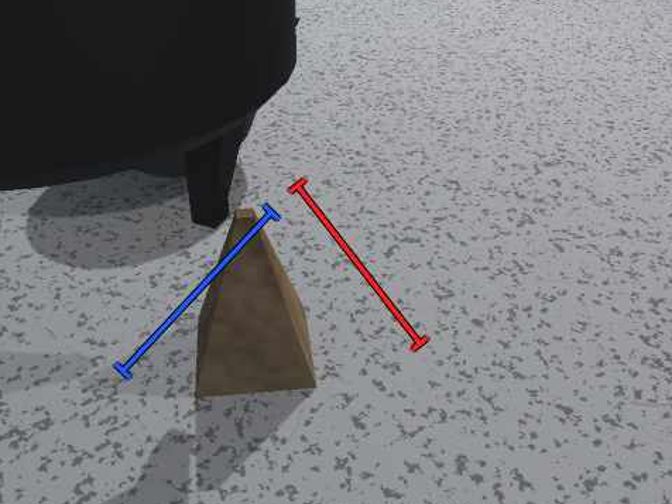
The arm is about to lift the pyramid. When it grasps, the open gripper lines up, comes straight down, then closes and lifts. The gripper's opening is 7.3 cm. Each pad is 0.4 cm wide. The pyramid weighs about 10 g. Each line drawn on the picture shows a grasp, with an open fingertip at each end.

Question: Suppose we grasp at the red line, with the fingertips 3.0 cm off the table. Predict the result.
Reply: The fingers miss it, and close on air.
